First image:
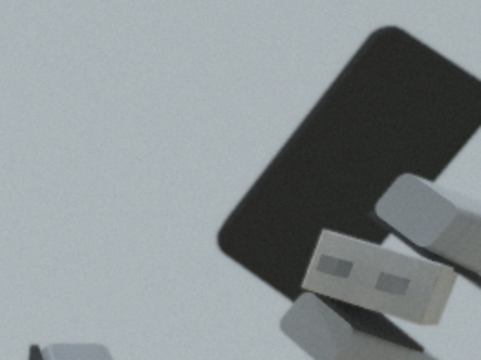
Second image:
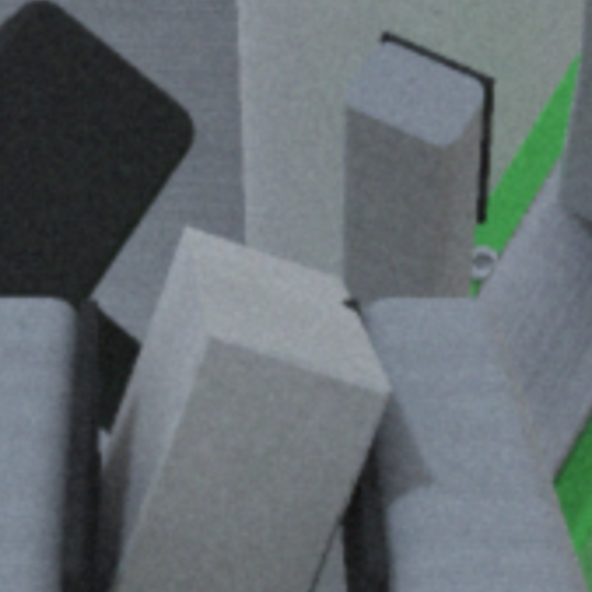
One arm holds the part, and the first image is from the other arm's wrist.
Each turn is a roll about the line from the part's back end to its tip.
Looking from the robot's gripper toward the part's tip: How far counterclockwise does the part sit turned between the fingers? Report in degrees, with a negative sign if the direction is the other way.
-20
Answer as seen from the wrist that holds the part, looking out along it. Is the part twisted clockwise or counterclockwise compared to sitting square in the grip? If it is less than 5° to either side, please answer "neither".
clockwise
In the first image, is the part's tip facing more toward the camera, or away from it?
toward
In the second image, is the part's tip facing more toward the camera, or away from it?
away
